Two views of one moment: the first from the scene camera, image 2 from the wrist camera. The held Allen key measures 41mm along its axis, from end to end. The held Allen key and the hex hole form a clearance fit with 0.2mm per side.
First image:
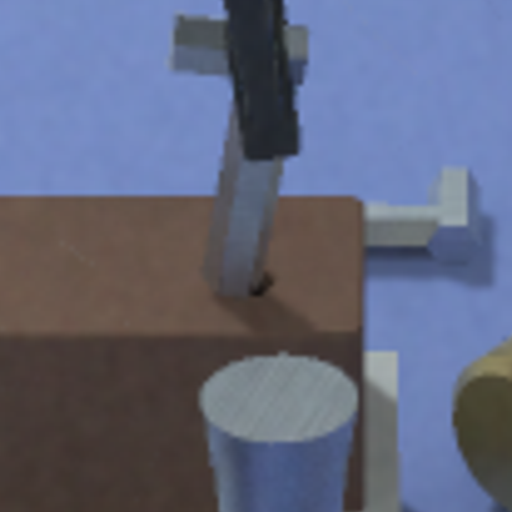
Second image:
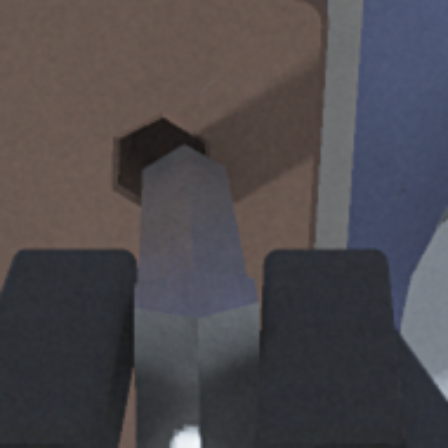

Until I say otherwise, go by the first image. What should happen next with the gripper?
Tilt the held Allen key's tail end 9 deg left and 6 deg away from the camera, pivoting on its leading end. Turn it 3 deg clockwise, as seen from its tail end. Shift the held Allen key 1.8 mm right and 2.1 mm away from the camera. Then push it straight in.
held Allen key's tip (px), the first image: (230, 282)
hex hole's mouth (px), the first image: (244, 278)
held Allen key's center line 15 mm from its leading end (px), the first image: (247, 191)
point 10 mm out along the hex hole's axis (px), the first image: (243, 213)
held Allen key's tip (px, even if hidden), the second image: (184, 190)
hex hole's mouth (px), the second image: (160, 165)
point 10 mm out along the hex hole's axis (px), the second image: (147, 217)
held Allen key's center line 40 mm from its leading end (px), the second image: (198, 381)
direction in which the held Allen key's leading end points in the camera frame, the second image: [-0.11, -0.04, 0.99]
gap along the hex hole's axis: 0.8 mm
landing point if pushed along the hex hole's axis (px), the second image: (185, 186)
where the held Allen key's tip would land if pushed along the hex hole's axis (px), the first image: (230, 287)
